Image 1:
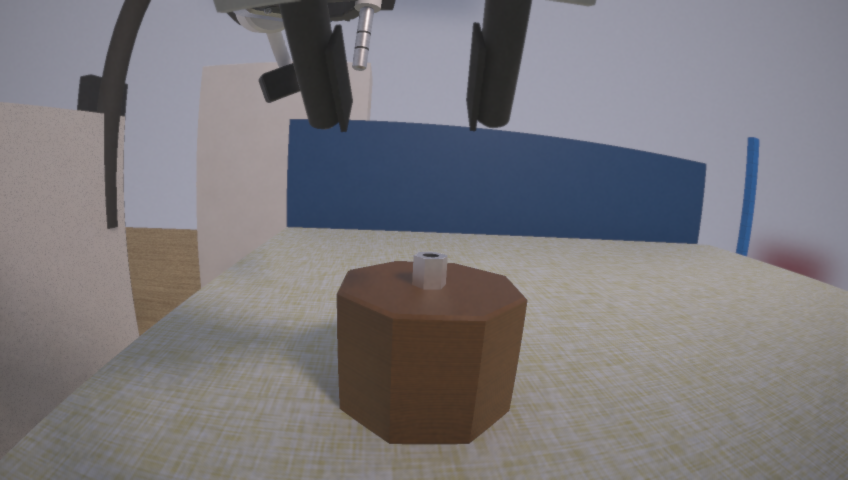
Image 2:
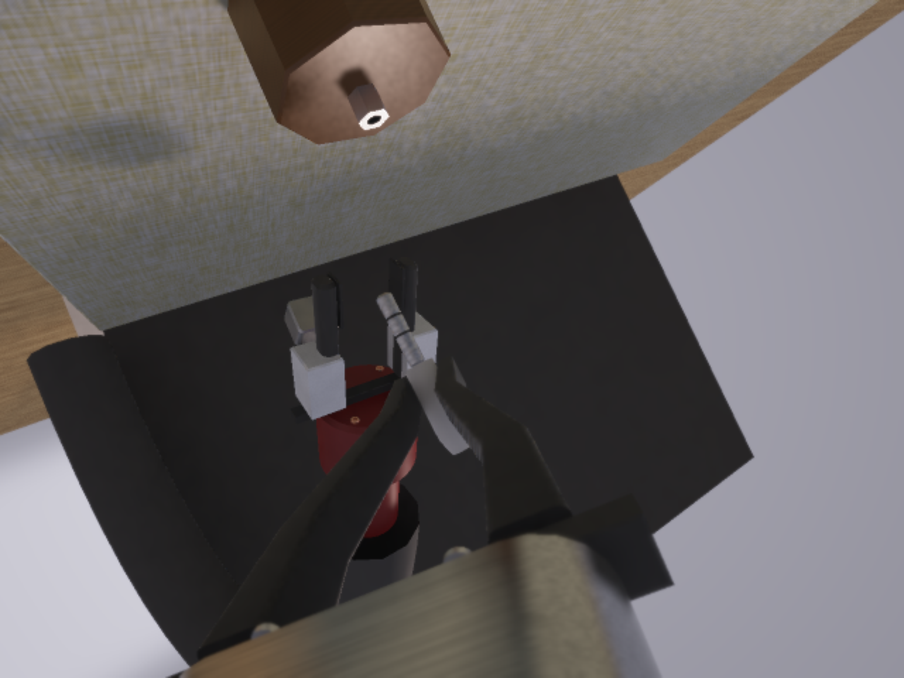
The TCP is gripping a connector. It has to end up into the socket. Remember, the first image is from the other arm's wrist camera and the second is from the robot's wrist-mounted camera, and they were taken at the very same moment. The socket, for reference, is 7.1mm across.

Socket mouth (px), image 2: (374, 119)
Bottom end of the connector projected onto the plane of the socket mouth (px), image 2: (302, 114)
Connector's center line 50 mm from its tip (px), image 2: (442, 412)
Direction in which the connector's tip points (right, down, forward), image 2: [-0.46, -0.89, 0.07]
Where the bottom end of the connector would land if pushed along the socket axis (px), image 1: (350, 246)
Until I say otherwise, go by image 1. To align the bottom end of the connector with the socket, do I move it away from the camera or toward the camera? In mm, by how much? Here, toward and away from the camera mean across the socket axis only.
Toward, 11.6 mm
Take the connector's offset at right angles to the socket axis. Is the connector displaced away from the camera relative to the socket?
Yes
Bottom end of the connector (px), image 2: (382, 295)
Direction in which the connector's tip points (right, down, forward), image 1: [-0.10, 0.98, 0.15]
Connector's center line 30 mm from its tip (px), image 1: (367, 8)
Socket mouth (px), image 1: (430, 255)
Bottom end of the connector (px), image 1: (359, 69)
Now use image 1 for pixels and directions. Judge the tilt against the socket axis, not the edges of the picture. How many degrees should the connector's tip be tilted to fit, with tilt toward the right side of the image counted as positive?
2°
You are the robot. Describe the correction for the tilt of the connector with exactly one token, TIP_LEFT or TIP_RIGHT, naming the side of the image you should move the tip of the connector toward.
TIP_RIGHT
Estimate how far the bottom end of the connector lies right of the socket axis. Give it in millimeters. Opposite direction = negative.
-34.7
